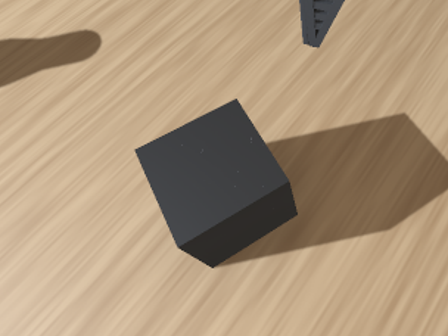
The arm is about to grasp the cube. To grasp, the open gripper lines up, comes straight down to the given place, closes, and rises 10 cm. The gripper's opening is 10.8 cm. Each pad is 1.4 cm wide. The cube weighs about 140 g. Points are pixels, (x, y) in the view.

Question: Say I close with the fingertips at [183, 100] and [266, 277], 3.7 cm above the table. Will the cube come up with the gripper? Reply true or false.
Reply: true
